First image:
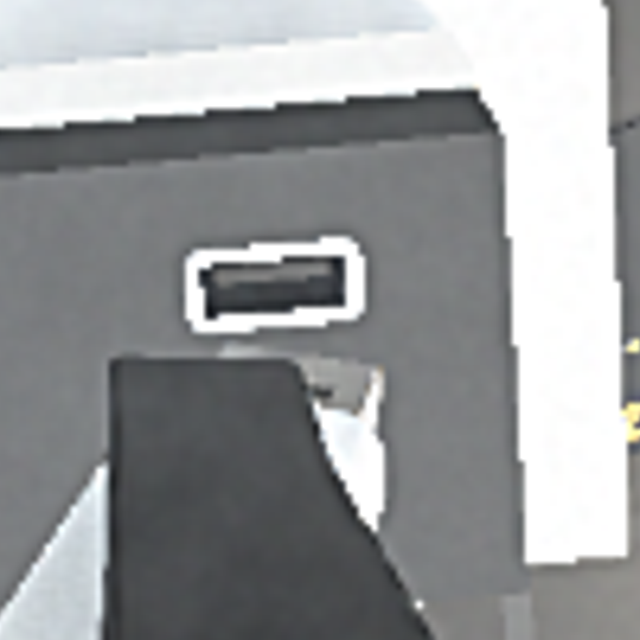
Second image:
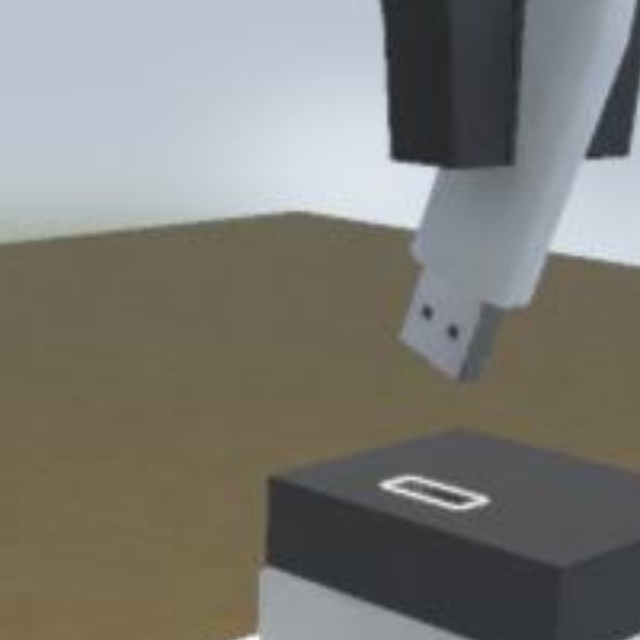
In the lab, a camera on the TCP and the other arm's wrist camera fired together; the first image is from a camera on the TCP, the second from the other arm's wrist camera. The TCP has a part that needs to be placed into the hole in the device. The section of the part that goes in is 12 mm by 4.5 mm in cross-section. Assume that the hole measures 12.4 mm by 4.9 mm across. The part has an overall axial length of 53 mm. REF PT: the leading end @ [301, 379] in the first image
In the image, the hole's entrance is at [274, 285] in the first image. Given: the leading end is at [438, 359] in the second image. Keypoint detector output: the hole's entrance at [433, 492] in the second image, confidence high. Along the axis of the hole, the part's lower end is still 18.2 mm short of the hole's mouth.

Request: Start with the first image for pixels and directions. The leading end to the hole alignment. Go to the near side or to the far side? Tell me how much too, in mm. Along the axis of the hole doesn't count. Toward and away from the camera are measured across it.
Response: 0.4 mm to the near side

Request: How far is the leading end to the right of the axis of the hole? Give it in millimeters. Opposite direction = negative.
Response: +0.7

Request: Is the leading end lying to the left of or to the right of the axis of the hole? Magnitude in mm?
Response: 0.7 mm right

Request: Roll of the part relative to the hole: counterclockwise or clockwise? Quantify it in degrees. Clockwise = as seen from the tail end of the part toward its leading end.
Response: 7 degrees clockwise

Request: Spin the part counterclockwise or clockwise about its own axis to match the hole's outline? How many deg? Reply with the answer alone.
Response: 7 degrees counterclockwise

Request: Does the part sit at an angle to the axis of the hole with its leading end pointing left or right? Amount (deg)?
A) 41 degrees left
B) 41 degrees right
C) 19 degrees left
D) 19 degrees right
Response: D

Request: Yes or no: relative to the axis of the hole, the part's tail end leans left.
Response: yes
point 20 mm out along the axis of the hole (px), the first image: [293, 386]
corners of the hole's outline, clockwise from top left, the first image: [197, 264], [346, 251], [350, 306], [202, 319]
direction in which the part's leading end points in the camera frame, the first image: [0.31, -0.25, 0.92]
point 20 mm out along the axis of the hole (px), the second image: [442, 347]
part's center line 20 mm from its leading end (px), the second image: [487, 222]
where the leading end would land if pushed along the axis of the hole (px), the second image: [431, 491]
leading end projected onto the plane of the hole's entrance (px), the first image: [282, 288]
